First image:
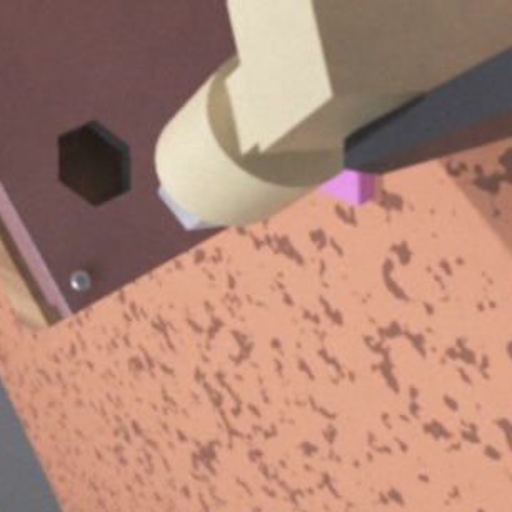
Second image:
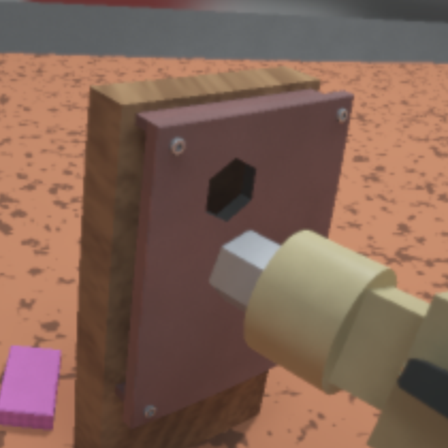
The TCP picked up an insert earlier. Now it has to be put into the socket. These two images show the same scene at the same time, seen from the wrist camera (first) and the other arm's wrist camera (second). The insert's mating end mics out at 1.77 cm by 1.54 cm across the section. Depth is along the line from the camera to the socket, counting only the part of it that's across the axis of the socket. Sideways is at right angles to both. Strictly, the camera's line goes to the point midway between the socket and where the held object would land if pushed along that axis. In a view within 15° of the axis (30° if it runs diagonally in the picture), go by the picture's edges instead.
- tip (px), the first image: [198, 190]
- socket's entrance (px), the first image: [95, 163]
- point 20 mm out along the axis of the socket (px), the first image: [131, 134]
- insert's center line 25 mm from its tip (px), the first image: [258, 140]
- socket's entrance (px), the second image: [231, 190]
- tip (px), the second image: [235, 264]
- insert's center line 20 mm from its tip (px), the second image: [303, 302]
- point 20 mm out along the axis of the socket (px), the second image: [286, 221]
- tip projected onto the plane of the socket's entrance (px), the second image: [182, 228]
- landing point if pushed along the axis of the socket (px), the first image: [156, 213]
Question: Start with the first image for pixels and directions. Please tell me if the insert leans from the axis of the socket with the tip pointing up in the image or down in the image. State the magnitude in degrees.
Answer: 4.7 degrees down
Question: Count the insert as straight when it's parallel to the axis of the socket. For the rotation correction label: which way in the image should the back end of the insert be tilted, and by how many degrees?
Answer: Right, 2.9°
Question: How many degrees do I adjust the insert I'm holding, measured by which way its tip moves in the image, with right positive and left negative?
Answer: -2.9°
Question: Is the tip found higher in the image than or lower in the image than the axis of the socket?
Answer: lower
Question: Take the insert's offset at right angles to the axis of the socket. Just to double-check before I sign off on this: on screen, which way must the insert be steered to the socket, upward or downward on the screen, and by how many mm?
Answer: Upward, 9 mm
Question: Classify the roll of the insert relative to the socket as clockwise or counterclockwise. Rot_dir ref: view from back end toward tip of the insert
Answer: clockwise
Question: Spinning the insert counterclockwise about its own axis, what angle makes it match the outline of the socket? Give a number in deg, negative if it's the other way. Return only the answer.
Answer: +19.1
